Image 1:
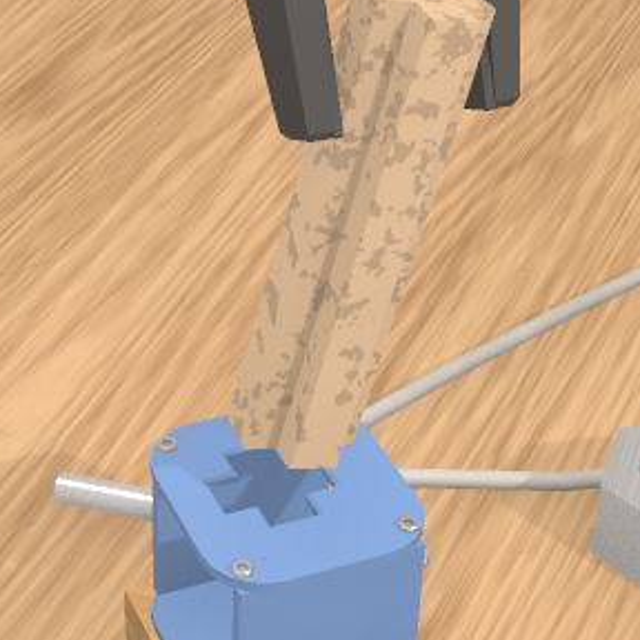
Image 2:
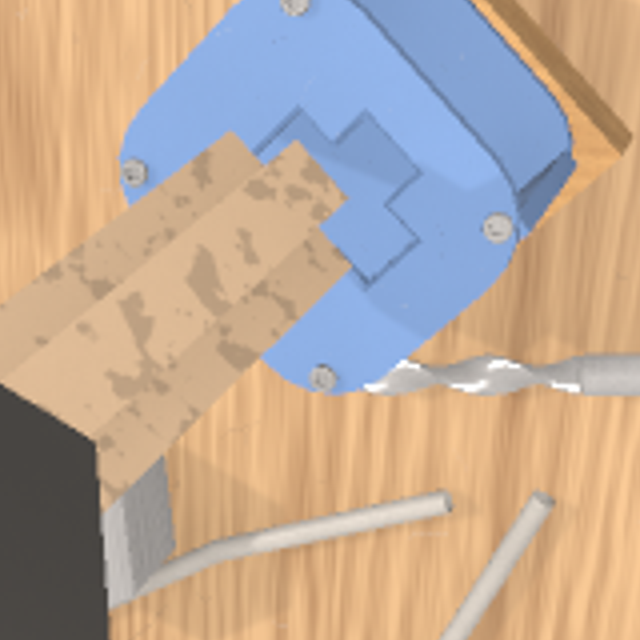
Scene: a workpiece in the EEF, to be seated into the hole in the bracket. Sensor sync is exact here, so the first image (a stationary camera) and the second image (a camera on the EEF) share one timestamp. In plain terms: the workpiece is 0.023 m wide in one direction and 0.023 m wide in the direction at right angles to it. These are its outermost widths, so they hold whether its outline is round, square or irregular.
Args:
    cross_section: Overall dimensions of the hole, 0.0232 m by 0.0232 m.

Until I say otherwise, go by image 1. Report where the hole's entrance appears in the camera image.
[271, 482]
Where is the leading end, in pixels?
[289, 433]
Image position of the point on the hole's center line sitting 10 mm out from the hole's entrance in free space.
[273, 442]
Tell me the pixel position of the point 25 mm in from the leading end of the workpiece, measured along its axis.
[323, 323]
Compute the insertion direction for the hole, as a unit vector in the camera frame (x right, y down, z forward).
[-0.05, 0.82, 0.57]
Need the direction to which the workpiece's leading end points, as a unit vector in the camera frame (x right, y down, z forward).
[-0.27, 0.85, 0.46]
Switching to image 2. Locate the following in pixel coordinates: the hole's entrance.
[331, 200]
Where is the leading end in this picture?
[270, 218]
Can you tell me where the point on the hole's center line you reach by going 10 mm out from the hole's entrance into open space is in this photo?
[308, 220]
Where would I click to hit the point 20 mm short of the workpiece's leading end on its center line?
[190, 289]
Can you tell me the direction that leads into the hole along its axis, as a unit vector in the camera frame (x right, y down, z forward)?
[0.33, -0.42, 0.85]
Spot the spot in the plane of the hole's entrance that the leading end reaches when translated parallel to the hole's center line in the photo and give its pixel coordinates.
[306, 190]
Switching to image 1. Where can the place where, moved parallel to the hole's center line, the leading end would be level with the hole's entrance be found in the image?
[287, 490]
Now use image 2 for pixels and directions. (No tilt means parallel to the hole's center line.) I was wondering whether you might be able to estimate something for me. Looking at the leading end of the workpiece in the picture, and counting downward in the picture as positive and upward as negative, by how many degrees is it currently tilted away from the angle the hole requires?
-10°
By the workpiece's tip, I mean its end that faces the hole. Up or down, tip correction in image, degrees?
Down 10°
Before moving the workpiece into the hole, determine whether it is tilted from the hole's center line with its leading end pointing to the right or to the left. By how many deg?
right, 10°
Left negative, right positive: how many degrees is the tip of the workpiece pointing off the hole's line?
10°
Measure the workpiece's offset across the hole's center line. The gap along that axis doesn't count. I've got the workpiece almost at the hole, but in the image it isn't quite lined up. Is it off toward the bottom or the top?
top
